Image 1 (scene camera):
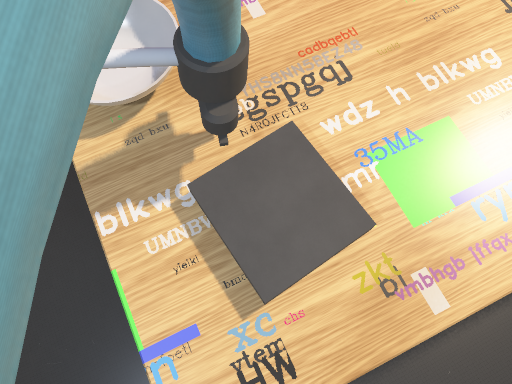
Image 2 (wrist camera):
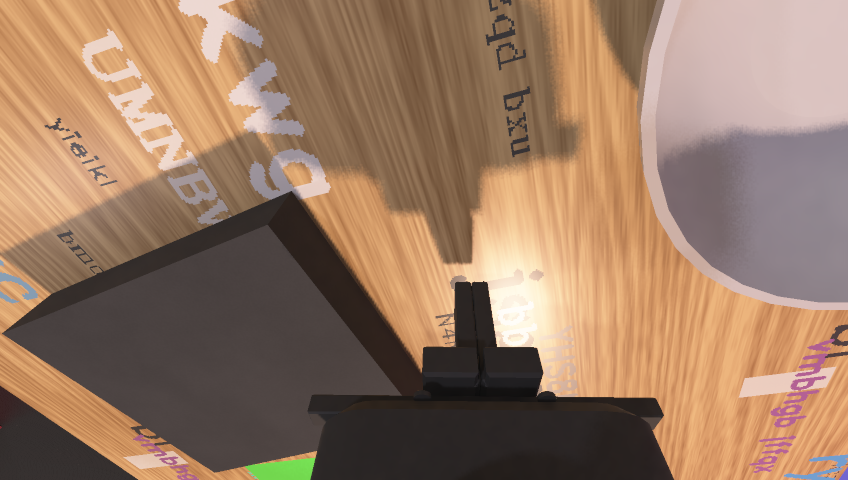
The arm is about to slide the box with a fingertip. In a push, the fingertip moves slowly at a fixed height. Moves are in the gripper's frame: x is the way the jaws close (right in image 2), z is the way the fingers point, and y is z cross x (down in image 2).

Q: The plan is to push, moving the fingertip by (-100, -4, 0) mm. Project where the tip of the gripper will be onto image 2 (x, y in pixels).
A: (221, 291)

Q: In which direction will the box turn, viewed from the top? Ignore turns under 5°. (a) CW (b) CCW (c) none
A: b
